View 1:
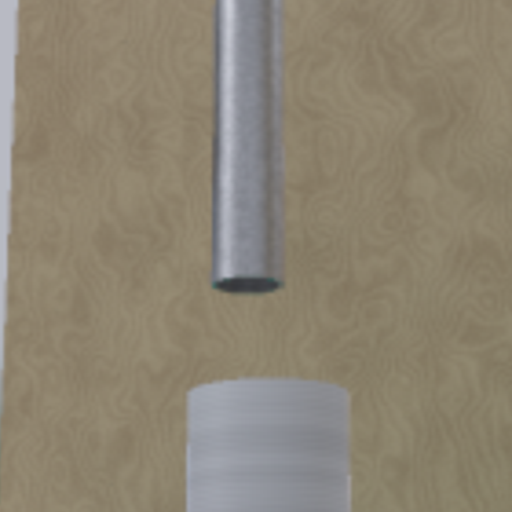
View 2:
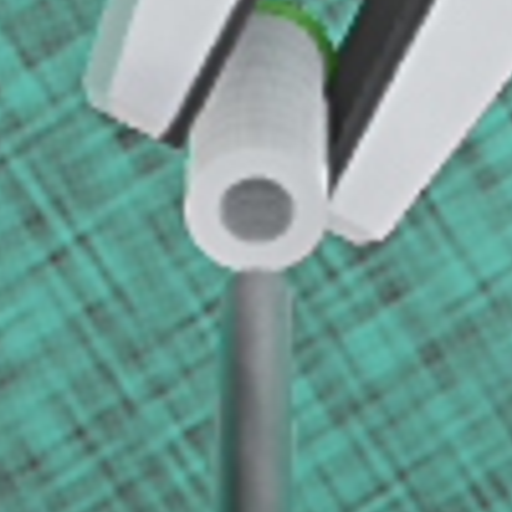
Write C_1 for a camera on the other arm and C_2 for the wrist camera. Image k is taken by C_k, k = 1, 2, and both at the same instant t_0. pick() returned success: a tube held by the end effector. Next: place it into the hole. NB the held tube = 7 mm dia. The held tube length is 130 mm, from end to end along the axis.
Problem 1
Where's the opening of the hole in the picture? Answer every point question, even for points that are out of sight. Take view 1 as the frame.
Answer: [268, 394]
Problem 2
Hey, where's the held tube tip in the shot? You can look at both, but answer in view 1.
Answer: [248, 285]
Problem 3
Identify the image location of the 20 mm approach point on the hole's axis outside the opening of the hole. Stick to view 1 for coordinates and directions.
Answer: [268, 177]
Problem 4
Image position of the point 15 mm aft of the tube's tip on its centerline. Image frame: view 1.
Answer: [248, 132]
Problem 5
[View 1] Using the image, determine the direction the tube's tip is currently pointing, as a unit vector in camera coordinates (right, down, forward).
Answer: [0.01, 0.88, -0.47]
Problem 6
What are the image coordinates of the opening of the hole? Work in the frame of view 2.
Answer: [256, 210]
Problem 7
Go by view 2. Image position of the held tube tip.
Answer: [255, 298]
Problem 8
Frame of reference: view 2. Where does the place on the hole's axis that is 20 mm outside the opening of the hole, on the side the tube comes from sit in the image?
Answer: [254, 318]
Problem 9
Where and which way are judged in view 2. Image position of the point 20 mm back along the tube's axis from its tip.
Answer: [254, 417]
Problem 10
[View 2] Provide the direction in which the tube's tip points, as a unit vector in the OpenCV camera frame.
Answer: [-0.01, -0.41, 0.91]
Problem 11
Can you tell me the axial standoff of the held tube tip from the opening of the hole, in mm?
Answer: 10.5
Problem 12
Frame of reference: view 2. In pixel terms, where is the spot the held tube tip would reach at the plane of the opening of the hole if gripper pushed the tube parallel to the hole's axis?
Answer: [256, 242]
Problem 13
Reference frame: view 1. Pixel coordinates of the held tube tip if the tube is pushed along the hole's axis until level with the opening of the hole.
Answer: [247, 400]
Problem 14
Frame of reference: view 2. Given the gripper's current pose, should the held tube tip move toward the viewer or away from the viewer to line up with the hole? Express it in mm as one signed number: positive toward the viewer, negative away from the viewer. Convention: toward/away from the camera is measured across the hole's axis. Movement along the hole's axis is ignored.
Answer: 3.7
